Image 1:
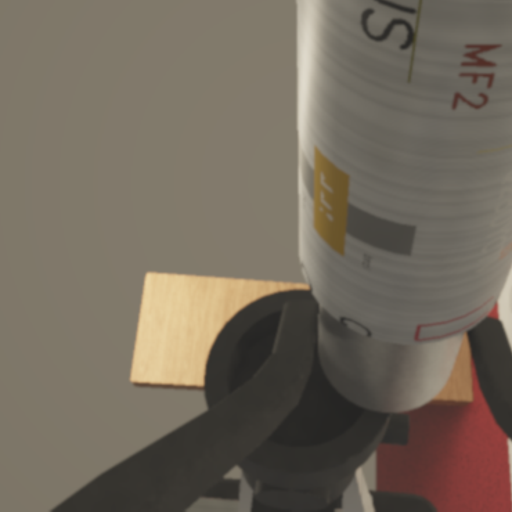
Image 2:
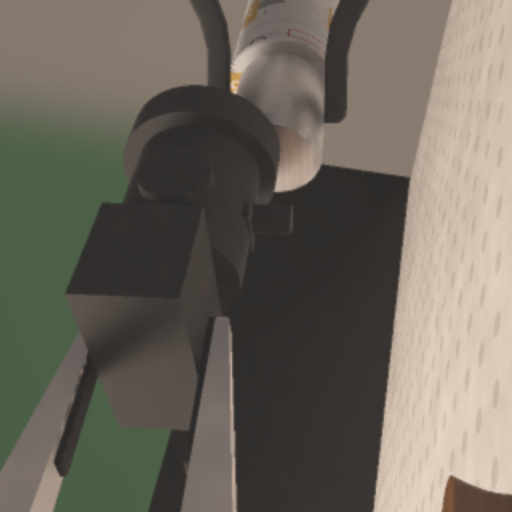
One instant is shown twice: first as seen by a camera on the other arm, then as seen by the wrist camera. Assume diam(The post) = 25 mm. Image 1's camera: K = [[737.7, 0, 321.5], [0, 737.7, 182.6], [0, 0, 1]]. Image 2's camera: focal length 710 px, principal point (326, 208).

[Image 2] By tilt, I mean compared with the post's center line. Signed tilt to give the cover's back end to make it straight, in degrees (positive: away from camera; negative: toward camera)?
-3°
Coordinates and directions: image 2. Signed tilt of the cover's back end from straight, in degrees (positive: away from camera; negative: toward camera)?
+3°
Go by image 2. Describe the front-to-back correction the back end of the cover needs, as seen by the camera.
Leaning toward the camera
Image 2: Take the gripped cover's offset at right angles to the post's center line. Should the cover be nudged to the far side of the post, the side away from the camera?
Yes
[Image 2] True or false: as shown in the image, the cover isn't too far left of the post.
False
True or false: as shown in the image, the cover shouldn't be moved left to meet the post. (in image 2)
True
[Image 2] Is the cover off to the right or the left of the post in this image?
The left
